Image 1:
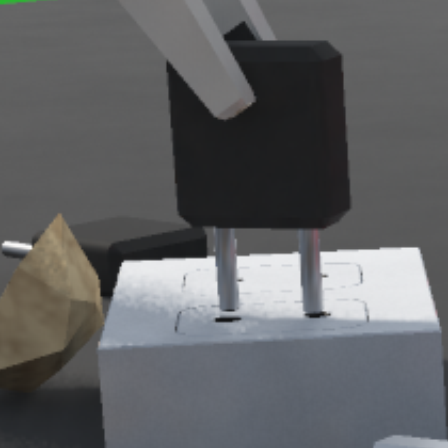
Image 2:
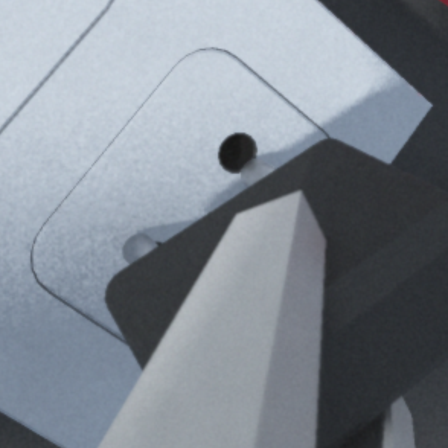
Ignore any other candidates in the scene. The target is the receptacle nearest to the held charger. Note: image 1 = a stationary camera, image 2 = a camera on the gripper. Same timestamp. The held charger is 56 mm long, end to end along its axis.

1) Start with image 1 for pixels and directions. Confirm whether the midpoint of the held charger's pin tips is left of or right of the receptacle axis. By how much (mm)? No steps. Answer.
0 mm
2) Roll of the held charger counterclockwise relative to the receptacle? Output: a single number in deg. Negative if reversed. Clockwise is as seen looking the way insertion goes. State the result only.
-22.2
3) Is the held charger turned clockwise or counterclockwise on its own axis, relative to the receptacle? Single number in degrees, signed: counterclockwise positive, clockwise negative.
-22.2
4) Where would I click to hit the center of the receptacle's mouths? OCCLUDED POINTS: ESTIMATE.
x=272, y=317
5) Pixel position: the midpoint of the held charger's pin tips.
x=271, y=311
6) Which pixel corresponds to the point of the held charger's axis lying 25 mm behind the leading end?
x=263, y=193
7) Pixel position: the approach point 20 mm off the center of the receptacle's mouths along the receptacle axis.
x=266, y=223
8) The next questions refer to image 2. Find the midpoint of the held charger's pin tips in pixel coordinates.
x=197, y=209
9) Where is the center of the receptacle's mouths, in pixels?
x=195, y=206
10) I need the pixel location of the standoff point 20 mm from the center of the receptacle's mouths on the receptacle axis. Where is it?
x=243, y=246
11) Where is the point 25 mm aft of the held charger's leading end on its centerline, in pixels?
x=259, y=261
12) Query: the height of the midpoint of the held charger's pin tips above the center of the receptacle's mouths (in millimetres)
1
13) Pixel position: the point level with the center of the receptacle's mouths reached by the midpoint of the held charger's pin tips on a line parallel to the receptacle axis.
x=194, y=207
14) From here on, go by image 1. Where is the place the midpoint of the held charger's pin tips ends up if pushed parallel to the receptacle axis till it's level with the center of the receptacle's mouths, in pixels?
x=271, y=316
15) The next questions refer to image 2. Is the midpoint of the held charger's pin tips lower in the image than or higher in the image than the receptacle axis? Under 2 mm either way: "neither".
neither
